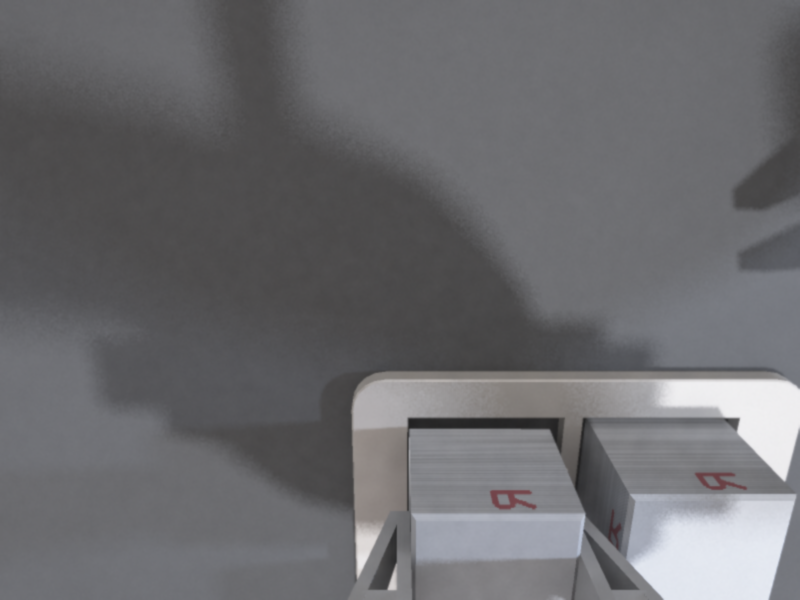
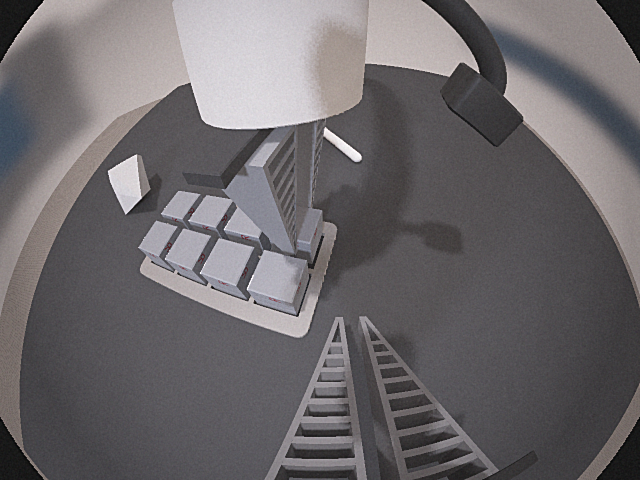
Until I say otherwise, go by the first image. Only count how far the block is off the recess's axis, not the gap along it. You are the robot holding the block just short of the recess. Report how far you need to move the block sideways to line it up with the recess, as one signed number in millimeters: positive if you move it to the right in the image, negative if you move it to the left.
+1.7 mm
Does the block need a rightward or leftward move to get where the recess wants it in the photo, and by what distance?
Rightward, 1.7 mm
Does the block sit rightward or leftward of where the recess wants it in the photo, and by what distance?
Leftward, 1.7 mm
